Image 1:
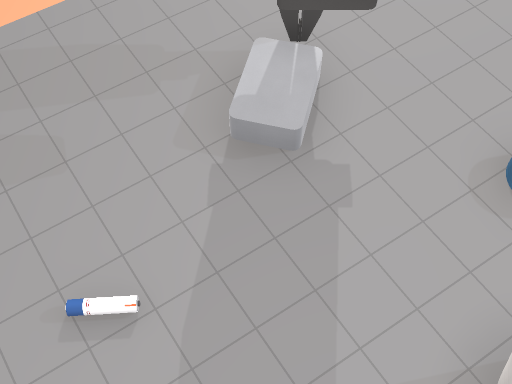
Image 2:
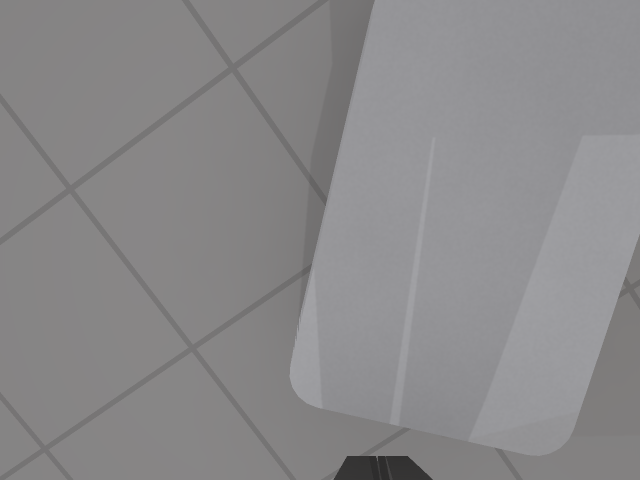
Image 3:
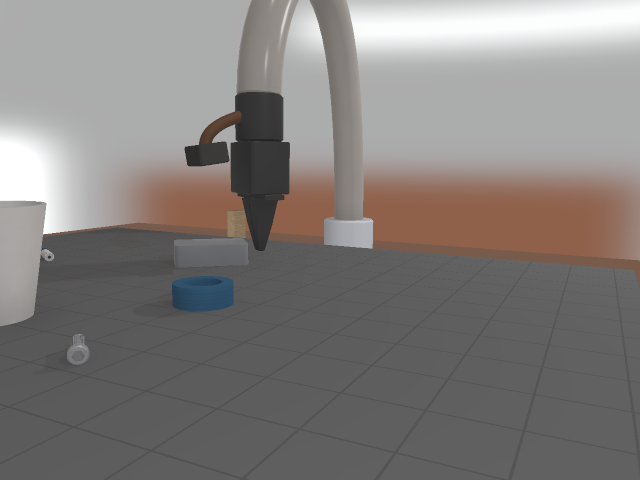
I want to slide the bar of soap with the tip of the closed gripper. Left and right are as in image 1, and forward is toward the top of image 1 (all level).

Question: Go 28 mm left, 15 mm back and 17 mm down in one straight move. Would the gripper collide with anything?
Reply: Yes.
